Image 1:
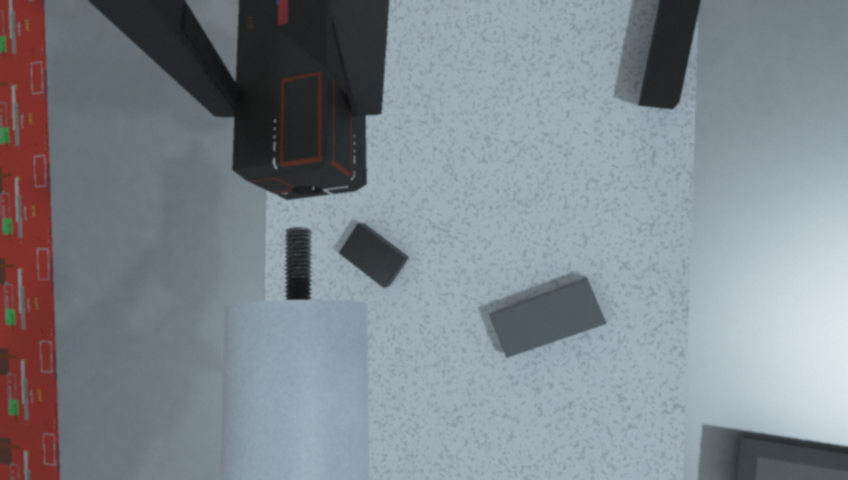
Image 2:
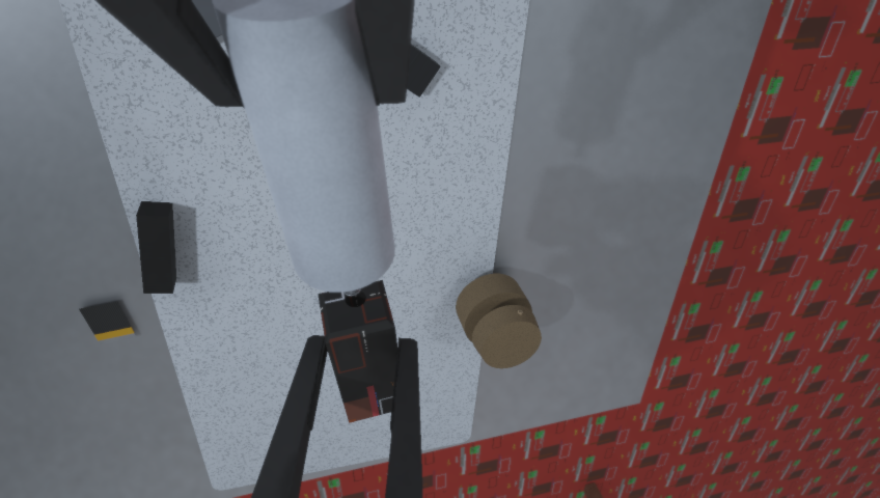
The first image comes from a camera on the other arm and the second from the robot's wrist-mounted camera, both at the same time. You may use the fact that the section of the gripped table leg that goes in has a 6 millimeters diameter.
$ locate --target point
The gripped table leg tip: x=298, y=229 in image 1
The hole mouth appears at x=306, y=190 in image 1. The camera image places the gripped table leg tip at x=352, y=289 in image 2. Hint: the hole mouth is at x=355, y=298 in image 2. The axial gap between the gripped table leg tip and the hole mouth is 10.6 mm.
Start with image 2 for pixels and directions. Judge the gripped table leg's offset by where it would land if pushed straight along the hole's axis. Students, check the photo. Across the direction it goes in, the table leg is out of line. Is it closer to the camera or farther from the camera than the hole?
Closer

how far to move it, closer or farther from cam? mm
farther, 4.4 mm

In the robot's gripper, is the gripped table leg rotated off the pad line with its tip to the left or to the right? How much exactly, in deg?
0 degrees

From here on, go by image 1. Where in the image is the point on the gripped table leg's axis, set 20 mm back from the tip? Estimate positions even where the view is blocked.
x=298, y=319

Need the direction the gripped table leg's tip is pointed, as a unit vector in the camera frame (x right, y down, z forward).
[-0.04, -0.98, 0.20]

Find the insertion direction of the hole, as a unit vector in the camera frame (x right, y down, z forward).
[-0.04, -0.98, 0.20]

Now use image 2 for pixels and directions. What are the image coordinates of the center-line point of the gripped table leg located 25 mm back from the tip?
x=340, y=233

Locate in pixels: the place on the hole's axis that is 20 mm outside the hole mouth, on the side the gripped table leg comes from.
x=347, y=259

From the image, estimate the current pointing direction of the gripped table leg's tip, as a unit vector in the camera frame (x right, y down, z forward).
[0.01, 0.68, 0.73]

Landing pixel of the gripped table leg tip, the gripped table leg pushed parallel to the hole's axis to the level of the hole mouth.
x=356, y=309

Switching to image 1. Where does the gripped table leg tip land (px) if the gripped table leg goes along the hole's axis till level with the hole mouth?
x=299, y=184
